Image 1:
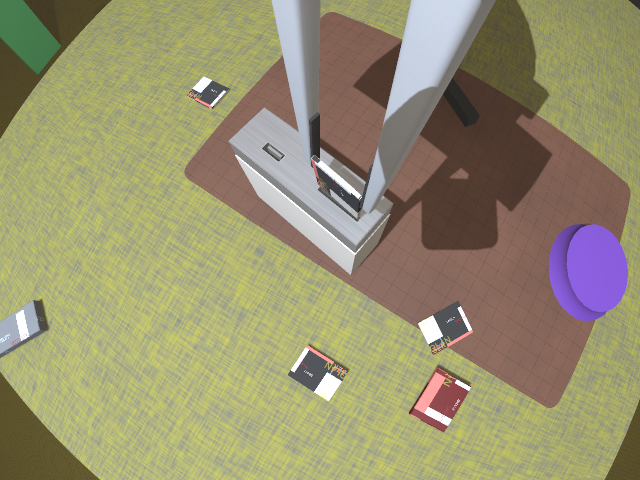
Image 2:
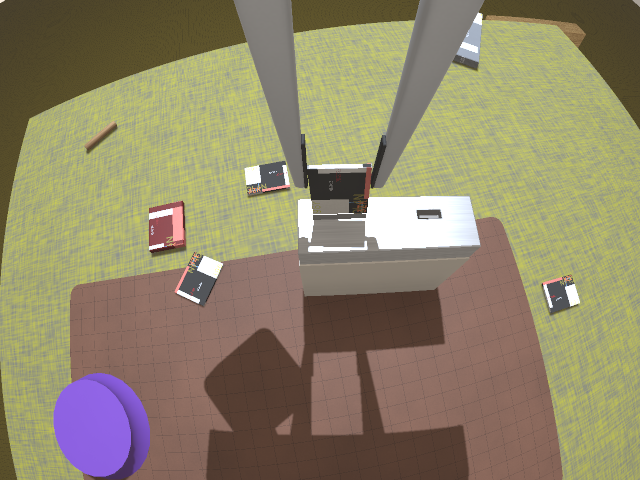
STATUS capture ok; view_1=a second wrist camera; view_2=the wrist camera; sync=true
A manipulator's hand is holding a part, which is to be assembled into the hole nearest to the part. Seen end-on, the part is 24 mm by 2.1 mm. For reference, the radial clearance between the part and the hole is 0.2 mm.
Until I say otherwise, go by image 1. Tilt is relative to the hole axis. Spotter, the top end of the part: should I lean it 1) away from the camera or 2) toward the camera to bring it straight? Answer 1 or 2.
1
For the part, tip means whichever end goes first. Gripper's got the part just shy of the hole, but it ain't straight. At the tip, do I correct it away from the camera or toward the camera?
Toward
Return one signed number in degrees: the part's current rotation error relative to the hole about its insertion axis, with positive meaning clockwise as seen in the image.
2.1
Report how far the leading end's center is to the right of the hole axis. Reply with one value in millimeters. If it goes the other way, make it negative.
0.1
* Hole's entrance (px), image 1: (338, 203)
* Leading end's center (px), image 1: (338, 199)
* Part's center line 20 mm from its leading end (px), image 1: (337, 186)
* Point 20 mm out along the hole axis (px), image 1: (338, 186)
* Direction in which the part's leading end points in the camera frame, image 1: [0.08, 0.15, 0.99]
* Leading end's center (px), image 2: (339, 211)
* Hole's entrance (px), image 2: (339, 216)
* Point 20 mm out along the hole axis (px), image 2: (341, 195)
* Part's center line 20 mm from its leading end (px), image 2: (339, 185)
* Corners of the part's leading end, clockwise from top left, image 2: (313, 210), (366, 209), (367, 213), (312, 214)
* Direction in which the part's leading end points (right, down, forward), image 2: [0.05, 0.46, 0.88]
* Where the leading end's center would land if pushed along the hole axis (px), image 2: (339, 216)
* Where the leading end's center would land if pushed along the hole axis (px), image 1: (338, 203)
